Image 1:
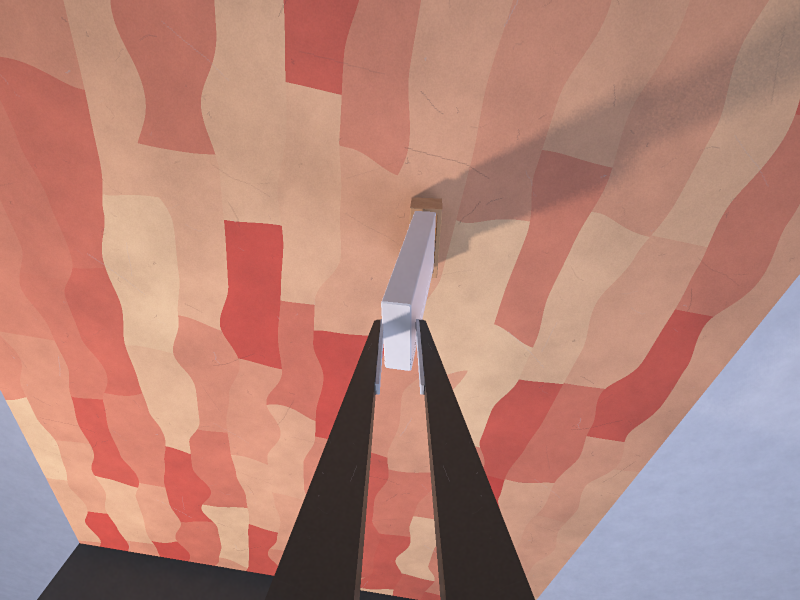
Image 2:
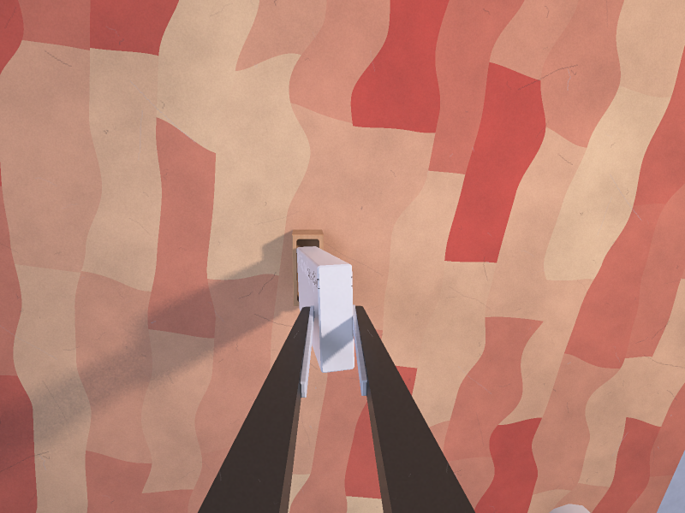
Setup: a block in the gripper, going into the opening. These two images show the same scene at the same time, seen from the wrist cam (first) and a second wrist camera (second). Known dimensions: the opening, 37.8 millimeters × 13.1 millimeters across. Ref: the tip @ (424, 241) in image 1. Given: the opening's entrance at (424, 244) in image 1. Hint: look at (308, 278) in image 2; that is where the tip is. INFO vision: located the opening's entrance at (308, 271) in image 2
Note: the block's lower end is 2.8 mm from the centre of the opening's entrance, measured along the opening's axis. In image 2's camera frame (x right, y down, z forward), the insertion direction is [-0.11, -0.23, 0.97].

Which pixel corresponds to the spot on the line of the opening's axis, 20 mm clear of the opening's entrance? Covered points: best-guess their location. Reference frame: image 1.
(423, 259)
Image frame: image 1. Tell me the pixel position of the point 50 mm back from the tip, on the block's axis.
(409, 293)
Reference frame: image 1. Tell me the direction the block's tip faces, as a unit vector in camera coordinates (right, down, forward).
[0.19, -0.60, 0.78]
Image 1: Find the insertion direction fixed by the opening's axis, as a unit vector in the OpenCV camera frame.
[0.08, -0.51, 0.86]
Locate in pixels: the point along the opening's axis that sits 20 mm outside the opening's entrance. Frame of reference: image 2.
(308, 281)
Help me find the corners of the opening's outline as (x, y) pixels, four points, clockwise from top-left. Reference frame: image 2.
(296, 238), (319, 238), (319, 301), (297, 302)
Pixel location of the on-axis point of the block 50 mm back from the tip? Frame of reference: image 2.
(321, 298)
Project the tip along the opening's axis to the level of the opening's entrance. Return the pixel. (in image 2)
(308, 276)
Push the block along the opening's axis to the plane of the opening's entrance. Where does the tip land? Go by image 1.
(424, 239)
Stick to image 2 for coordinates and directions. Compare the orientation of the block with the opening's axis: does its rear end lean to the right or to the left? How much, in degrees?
Right, 6.4°
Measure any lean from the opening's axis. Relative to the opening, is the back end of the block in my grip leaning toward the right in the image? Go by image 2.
Yes
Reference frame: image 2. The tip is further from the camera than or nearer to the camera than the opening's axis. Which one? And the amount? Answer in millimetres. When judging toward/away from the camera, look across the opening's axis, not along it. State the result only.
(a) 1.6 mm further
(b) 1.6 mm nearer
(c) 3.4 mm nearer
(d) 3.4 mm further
d
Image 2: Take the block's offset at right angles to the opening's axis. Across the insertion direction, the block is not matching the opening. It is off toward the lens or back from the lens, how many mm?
Back from the lens, 3.4 mm.
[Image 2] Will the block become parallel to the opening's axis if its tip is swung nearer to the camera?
Yes
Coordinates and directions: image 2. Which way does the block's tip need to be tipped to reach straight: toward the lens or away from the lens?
Toward the lens, by 6.9°.
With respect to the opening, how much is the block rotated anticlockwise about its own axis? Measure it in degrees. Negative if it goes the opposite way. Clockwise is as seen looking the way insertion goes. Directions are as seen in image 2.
1.4
